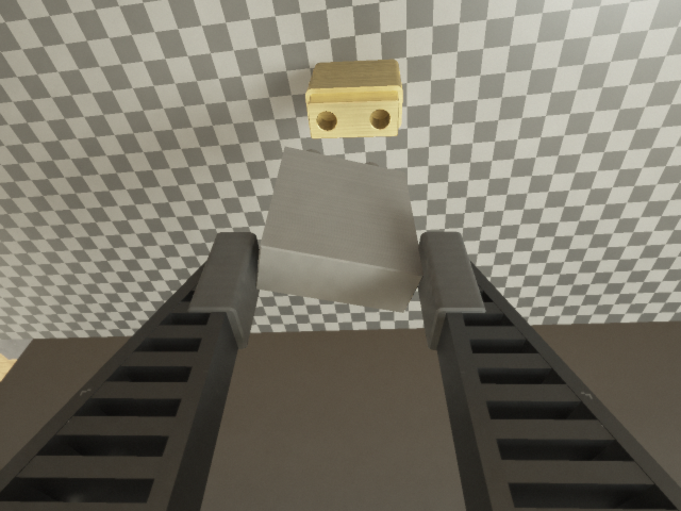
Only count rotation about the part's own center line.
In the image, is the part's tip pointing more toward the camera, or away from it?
Away
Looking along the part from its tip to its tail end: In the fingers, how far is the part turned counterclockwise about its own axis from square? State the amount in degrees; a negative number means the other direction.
14
